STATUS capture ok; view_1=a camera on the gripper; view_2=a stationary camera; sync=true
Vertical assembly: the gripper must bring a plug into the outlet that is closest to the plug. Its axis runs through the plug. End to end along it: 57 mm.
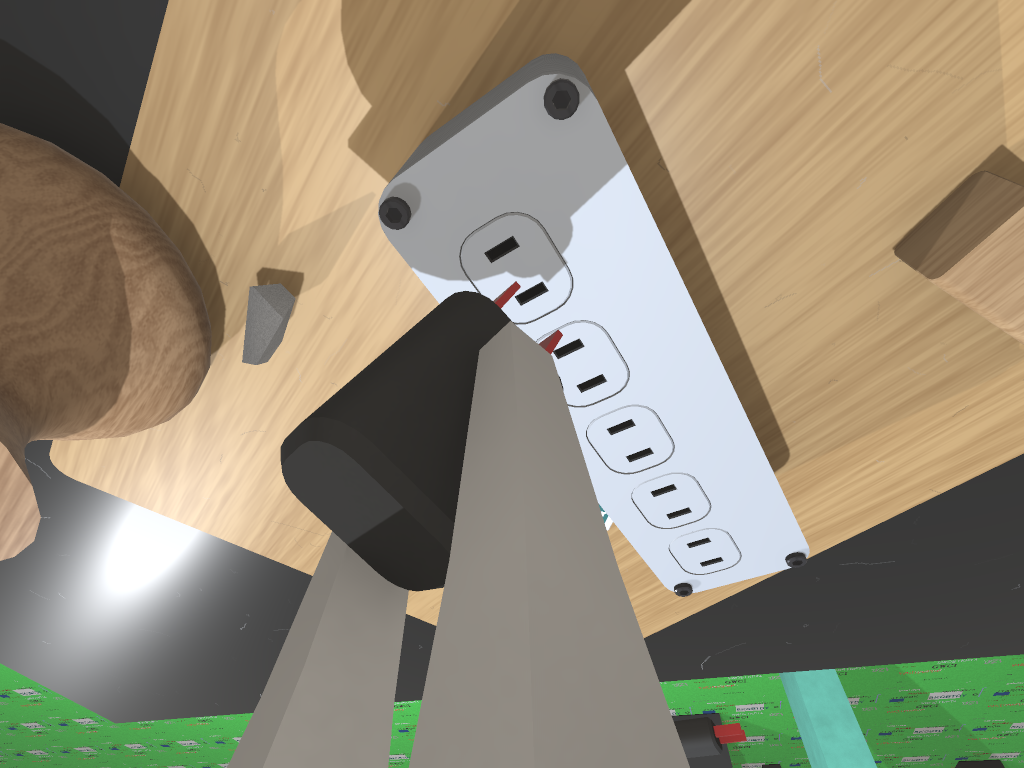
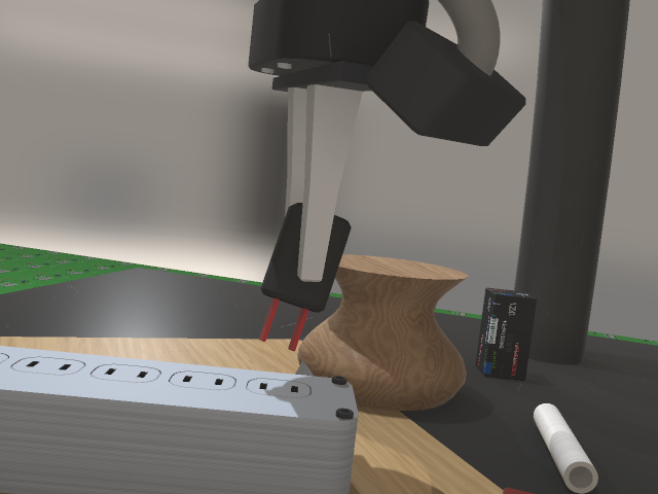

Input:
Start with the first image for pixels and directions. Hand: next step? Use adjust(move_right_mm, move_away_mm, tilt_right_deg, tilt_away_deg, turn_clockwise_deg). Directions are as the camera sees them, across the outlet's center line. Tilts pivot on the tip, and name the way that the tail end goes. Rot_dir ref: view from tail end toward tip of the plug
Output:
adjust(-3.3, -0.9, 18, 3, 14)
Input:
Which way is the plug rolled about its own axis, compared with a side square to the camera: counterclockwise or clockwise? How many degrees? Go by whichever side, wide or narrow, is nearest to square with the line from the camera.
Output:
12 degrees clockwise
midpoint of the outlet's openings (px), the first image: [517, 272]
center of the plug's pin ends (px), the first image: [529, 315]
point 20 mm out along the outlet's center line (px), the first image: [512, 316]
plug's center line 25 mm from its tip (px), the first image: [479, 380]
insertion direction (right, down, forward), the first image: [0.05, -0.61, 0.79]
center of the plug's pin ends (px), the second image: [276, 345]
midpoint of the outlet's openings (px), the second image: [279, 387]
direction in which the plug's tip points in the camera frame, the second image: [-0.31, 0.94, -0.15]
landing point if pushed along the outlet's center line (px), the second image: [272, 388]
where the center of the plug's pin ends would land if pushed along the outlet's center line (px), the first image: [531, 276]
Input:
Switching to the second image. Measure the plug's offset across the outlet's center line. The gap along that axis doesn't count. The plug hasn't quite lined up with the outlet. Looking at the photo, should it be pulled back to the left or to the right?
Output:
It should be pulled back to the right.
